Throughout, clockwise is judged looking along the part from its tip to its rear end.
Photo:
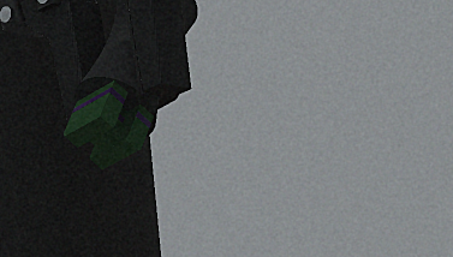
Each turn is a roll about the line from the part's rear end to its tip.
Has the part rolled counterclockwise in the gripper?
Yes
